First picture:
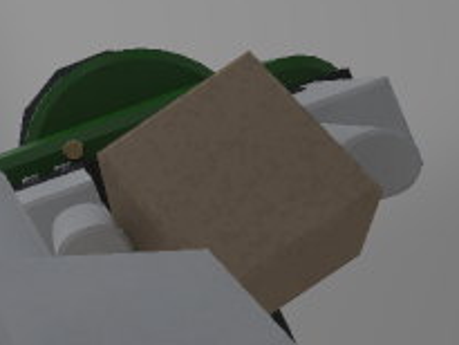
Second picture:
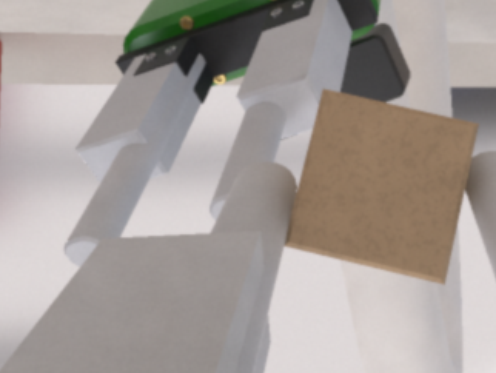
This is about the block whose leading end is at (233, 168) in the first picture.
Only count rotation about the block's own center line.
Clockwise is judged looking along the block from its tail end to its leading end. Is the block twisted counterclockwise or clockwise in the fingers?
Clockwise
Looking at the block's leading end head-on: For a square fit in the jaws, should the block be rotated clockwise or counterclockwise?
Clockwise
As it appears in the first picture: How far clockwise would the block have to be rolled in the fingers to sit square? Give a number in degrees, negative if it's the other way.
15.9
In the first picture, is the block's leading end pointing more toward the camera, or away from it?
Toward
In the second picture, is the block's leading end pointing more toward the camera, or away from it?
Away
